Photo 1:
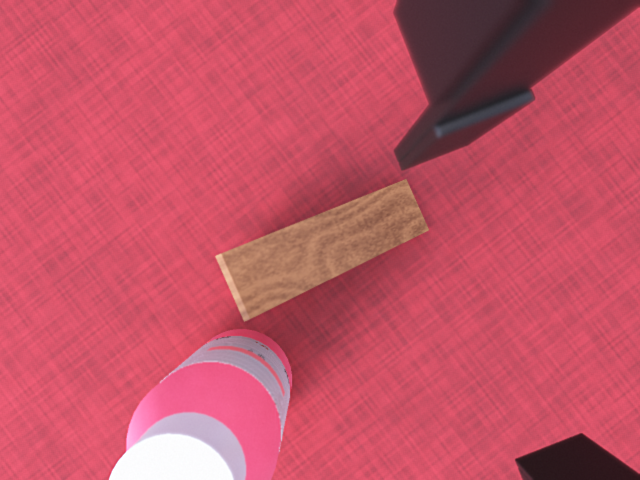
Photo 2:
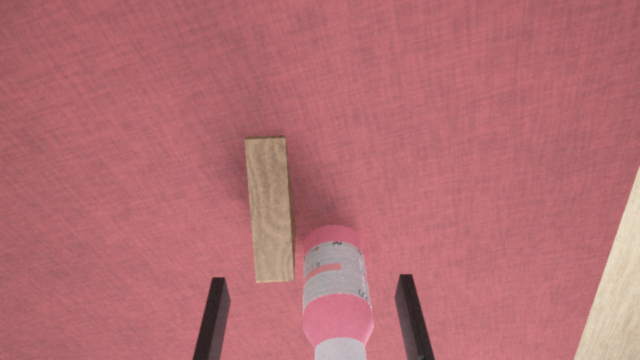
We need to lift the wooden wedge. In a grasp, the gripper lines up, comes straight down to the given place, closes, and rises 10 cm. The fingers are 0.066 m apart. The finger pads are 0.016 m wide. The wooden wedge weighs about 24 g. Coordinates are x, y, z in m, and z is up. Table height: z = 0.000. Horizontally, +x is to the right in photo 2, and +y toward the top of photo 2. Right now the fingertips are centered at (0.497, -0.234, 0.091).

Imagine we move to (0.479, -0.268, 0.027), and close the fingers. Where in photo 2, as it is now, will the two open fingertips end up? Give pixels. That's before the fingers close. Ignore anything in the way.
(224, 230) and (337, 229)

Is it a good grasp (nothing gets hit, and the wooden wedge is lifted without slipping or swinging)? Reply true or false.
true
